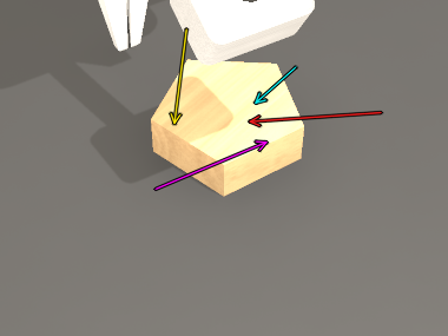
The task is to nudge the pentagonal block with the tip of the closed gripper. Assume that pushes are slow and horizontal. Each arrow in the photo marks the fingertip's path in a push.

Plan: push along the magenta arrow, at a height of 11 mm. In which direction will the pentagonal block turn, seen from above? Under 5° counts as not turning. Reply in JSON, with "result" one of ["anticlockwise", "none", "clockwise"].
{"result": "anticlockwise"}
